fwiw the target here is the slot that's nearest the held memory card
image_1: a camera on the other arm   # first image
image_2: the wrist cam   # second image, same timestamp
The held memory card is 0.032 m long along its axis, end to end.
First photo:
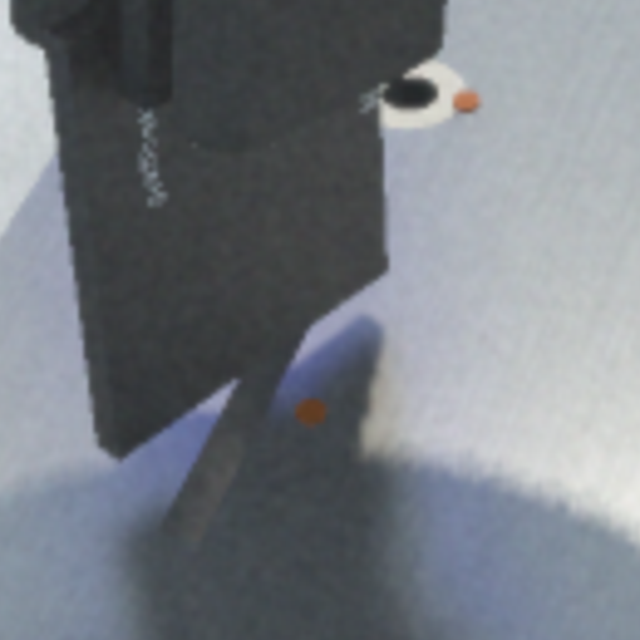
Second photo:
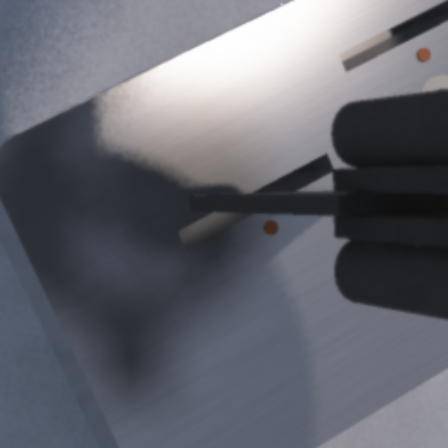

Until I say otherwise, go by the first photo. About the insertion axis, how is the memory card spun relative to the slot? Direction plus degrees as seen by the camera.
CW 24°

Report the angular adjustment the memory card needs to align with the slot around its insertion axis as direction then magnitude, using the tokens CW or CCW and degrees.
CCW 24

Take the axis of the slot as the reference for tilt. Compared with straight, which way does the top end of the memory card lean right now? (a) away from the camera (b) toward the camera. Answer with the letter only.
a

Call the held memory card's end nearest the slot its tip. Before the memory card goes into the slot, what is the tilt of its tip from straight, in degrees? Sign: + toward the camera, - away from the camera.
+2°
